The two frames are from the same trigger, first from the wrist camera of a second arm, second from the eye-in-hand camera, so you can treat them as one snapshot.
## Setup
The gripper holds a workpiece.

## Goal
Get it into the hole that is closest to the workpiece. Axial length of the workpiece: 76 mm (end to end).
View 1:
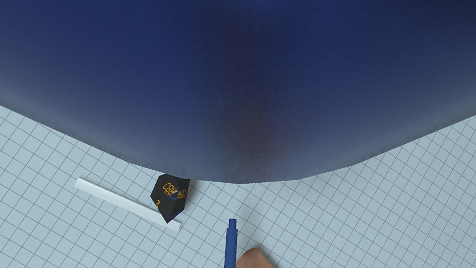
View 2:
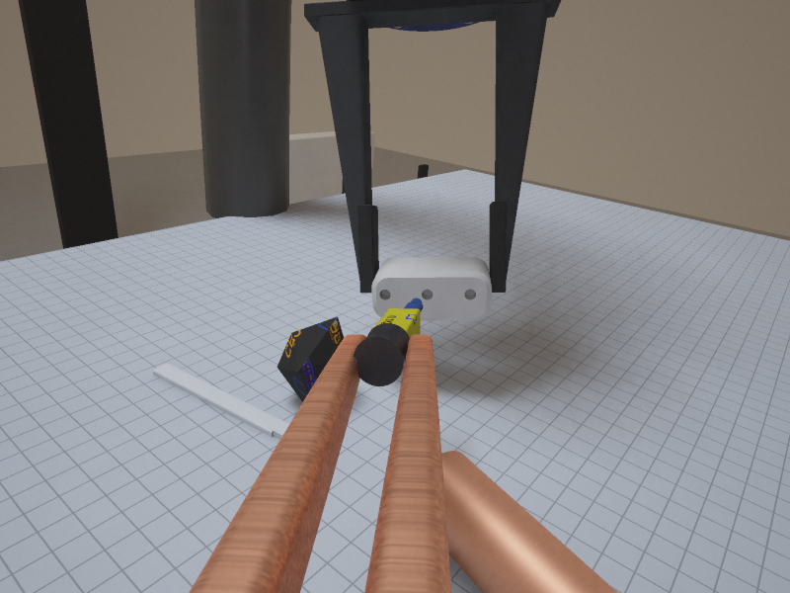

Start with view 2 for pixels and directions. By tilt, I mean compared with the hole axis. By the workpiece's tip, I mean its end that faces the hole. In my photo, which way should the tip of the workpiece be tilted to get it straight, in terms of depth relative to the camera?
Toward the camera

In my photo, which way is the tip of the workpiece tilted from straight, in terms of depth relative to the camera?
Away from the camera

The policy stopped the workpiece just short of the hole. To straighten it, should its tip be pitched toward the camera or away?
Its tip should be pitched toward the camera.

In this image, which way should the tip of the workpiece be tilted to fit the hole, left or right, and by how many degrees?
Left, 5 degrees

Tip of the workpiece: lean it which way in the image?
Left

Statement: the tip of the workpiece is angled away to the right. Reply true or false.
true

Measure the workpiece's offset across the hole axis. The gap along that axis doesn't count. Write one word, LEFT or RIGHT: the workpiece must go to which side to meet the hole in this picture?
RIGHT

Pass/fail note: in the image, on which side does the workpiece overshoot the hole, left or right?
Left

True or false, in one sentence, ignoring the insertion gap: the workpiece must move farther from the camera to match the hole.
True, it must move farther from the camera.

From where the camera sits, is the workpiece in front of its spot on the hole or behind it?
in front

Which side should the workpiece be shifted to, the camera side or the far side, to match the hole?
The far side, 5 mm.
